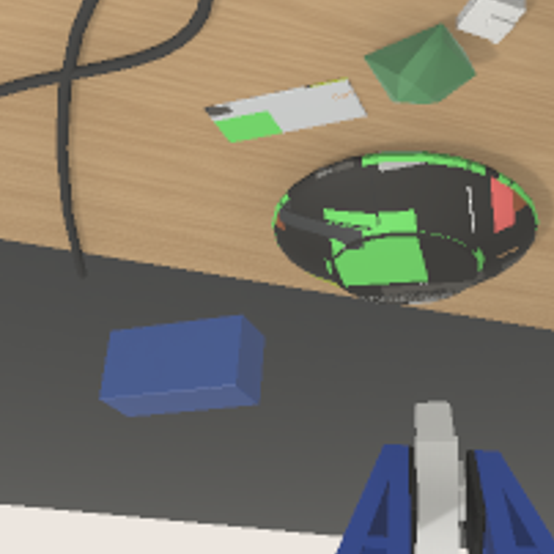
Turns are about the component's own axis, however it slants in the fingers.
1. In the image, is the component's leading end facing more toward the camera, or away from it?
away

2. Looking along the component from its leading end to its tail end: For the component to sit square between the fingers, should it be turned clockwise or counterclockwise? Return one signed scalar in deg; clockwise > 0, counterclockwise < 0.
-4

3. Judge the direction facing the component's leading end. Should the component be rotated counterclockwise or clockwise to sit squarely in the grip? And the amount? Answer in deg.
counterclockwise, 4°

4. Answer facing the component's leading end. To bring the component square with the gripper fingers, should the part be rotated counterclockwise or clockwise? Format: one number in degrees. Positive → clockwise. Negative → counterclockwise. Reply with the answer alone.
-4
